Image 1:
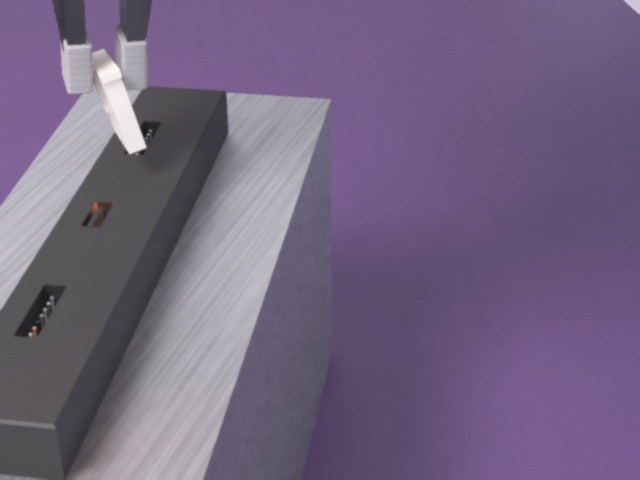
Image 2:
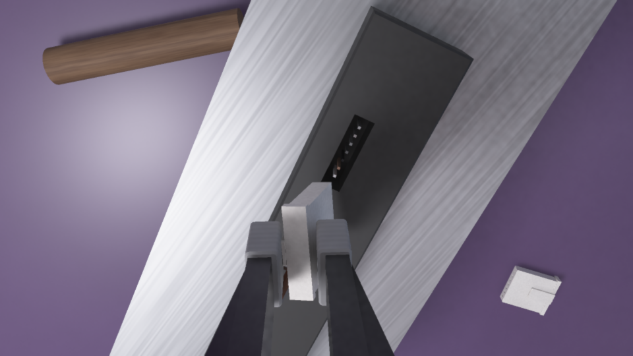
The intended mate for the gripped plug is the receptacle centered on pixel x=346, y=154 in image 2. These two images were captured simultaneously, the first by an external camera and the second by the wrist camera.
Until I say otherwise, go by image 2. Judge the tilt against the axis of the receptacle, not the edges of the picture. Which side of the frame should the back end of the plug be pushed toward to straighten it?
Right
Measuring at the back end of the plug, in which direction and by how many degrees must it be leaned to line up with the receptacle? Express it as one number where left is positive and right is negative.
-13°
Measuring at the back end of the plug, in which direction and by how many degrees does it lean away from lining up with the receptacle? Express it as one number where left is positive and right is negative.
+13°
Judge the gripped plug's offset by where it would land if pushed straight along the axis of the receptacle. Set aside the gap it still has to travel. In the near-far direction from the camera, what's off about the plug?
It's too far from the camera.
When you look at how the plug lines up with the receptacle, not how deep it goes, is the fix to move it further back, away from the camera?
No
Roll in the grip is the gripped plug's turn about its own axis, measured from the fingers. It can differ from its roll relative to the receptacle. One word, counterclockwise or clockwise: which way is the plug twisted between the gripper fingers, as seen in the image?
counterclockwise
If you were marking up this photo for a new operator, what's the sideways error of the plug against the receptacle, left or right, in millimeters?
Left, 5 mm
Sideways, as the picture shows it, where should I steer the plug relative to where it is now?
Further right
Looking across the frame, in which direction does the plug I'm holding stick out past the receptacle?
To the left.
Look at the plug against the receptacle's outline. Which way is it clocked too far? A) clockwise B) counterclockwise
B
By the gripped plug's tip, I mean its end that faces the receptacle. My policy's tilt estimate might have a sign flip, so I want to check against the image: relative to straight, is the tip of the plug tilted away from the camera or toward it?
The tip is tilted away from the camera.
